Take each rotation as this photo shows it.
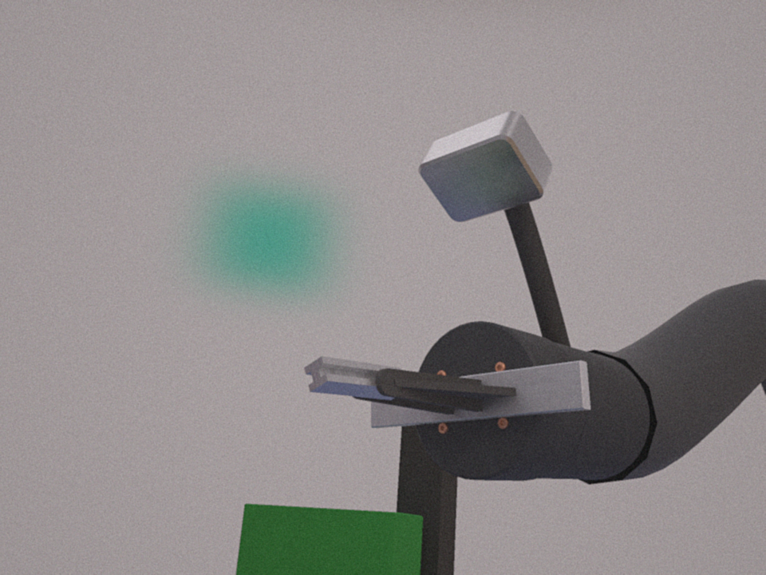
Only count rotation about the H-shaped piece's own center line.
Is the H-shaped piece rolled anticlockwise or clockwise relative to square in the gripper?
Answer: Anticlockwise
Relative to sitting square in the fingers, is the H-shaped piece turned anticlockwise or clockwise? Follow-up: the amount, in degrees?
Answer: Anticlockwise, 19°
